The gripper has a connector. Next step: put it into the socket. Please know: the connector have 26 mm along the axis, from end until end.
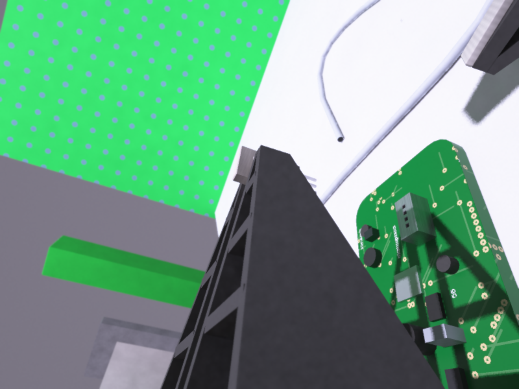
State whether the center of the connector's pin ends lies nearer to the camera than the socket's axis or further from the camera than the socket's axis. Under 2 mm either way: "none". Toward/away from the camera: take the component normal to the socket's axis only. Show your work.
Leading end at [316, 189], socket at [405, 215]
Gap along the axis ≈ 34.2 mm
Pushed straight in, it lands at [405, 220]
Its miss has a component of 1.4 px nearer to the camera
Scale that way ≈ 2.0 px/mm
Offset = 1.4 / 2.0 = 0.7 mm
Answer: none
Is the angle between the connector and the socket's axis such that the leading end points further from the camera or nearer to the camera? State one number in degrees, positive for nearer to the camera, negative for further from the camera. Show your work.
If it were straight, the connector would be seen about 67° from end-on
It's seen about 67° from end-on
Its rear end leans 67 - 67 = 0°
Answer: 0
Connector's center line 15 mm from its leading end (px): [272, 174]
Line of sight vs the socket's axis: 52°
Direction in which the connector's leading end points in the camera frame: [0.92, 0.31, 0.24]
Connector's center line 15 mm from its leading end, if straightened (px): [272, 174]
